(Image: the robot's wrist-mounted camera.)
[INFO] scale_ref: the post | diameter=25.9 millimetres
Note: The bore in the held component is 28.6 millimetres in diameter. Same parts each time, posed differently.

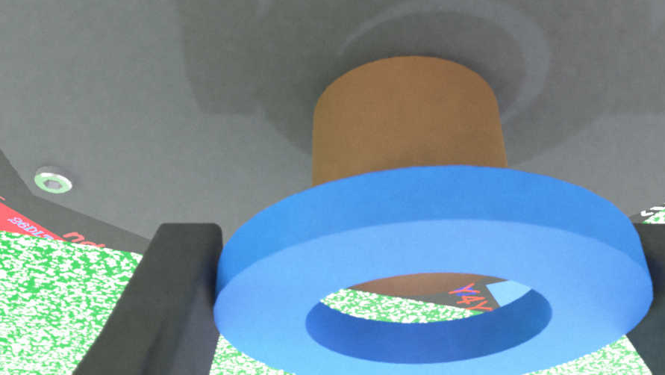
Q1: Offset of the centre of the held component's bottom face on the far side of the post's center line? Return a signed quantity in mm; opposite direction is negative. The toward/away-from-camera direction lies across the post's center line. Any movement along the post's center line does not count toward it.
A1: 0.2

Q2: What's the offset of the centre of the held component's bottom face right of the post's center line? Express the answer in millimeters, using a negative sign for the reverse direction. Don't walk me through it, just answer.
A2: 0.8

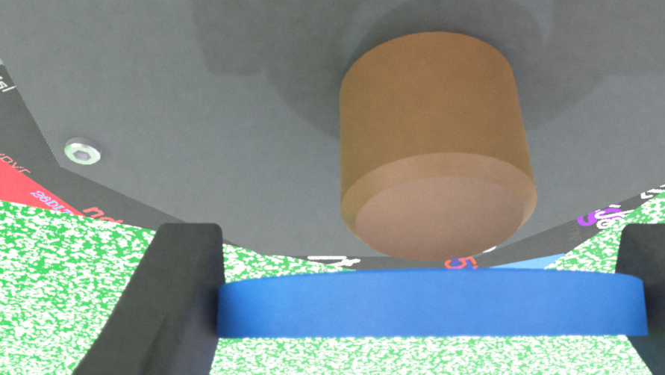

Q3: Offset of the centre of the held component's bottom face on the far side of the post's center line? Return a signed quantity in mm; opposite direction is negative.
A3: -1.2

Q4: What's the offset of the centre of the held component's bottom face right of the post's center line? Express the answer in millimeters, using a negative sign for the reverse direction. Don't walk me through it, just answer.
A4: -2.8

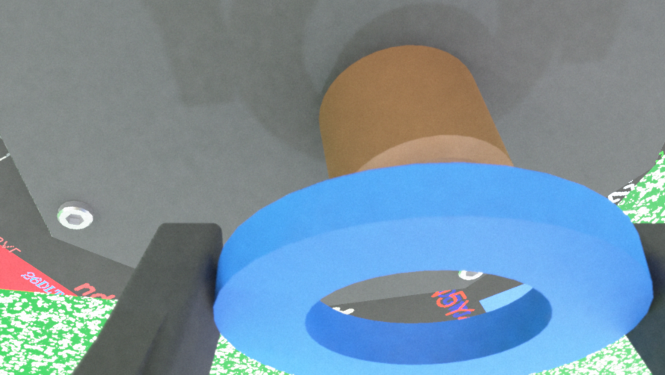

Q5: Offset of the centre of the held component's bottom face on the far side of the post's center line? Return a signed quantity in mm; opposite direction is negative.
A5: -4.2

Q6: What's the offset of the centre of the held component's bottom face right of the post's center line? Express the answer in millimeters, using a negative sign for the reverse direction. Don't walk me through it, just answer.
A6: -3.3

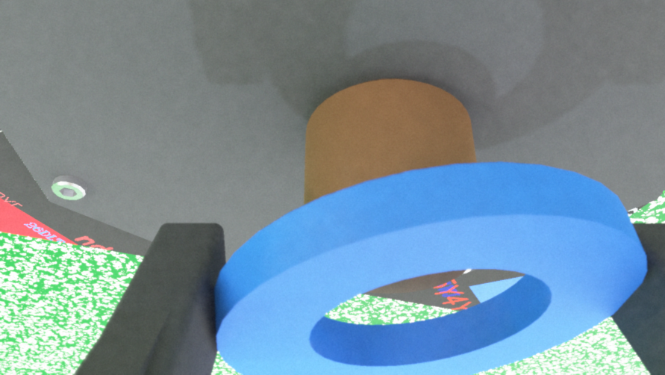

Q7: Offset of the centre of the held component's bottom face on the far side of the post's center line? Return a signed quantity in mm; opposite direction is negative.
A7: -8.9

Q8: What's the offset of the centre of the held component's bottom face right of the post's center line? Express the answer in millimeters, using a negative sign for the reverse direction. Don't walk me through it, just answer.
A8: 3.0

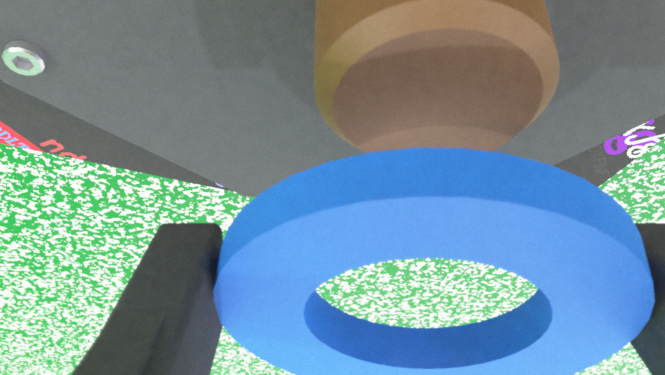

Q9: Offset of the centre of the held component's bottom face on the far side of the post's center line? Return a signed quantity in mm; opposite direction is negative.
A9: 19.8

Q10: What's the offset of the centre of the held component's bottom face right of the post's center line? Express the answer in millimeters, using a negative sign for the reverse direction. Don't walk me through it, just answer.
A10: -3.1

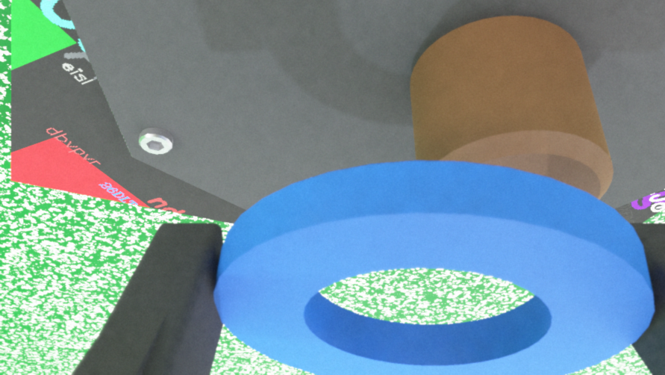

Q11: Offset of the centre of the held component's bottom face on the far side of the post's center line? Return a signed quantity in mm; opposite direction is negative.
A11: -5.5

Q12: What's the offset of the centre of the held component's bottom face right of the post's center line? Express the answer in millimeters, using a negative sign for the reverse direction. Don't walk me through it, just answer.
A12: -12.7
